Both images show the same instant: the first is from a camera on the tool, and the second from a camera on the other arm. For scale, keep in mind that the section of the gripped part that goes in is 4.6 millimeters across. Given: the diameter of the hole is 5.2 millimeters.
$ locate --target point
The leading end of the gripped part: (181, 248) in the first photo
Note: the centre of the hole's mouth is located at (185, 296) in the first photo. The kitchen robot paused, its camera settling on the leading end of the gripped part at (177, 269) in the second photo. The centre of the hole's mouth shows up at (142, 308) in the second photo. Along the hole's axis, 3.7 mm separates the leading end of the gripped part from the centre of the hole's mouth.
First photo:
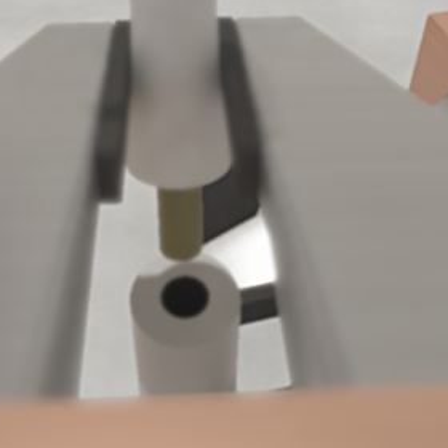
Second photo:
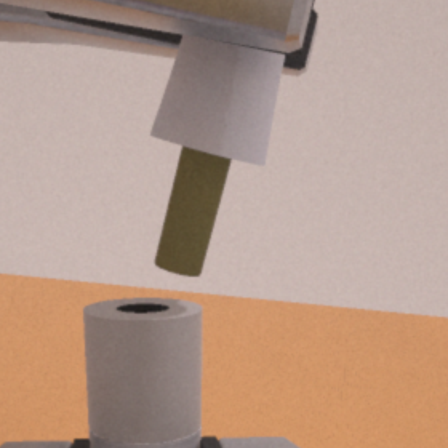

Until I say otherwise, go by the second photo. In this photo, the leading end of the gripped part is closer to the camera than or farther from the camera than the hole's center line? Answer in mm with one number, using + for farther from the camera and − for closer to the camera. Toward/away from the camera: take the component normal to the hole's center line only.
-0.4
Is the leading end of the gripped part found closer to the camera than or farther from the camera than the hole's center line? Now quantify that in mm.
Closer, 0.4 mm
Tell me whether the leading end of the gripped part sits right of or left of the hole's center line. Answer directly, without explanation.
Right
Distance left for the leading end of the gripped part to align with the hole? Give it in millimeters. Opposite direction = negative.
3.3
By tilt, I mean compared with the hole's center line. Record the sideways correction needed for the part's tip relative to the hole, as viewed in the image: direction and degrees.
Right, 14°
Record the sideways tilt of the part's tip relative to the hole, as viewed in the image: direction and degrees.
Left, 14°
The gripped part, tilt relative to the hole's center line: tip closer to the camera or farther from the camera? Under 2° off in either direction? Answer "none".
Farther
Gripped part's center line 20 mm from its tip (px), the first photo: (175, 74)
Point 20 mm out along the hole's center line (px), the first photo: (181, 161)
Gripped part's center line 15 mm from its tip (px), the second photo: (220, 98)
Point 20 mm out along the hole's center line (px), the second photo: (138, 77)
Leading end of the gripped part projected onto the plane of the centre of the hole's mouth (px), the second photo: (177, 308)
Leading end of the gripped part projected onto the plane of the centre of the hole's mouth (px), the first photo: (181, 269)
